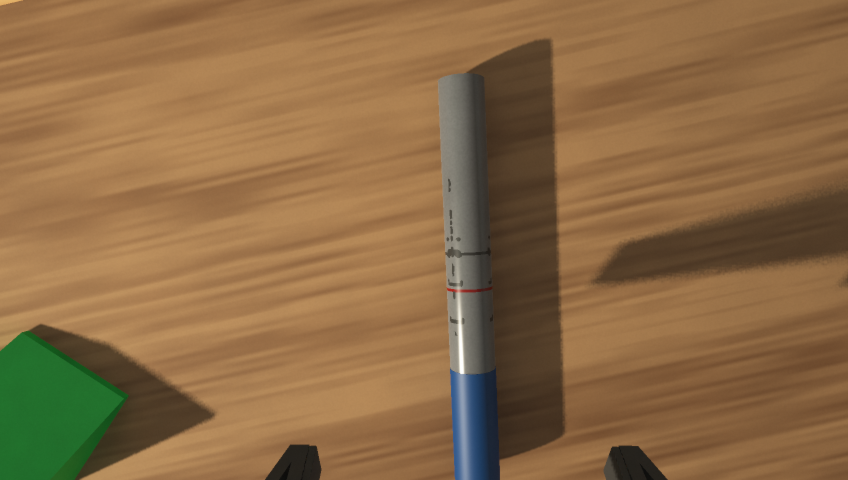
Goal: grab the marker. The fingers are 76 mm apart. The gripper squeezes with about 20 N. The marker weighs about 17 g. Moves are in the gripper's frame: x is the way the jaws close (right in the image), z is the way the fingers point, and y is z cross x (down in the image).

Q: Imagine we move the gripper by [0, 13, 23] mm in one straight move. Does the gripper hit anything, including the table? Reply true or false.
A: false
